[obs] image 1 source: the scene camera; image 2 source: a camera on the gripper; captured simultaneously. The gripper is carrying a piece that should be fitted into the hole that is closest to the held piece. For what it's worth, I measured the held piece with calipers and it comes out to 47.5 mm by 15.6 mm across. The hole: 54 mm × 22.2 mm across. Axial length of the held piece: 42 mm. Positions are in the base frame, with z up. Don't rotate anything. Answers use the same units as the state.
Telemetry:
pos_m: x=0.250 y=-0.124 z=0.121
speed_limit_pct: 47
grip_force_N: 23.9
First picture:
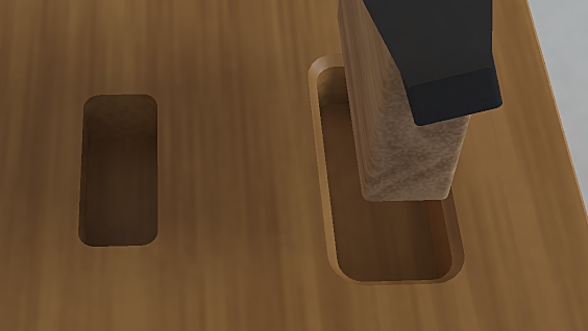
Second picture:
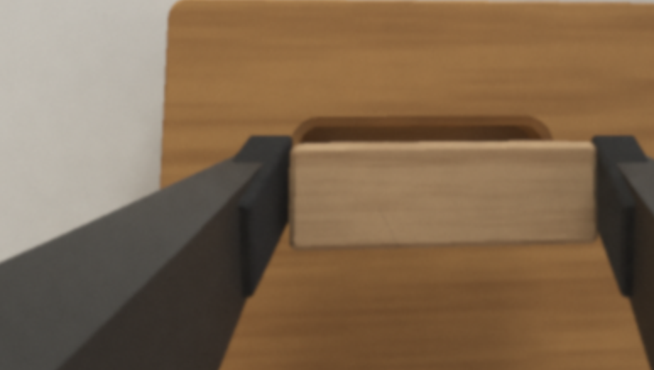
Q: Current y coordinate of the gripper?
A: -0.124
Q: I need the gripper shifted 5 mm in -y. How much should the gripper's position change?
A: x=0.000 y=-0.005 z=0.000
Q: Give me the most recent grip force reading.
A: 23.9 N
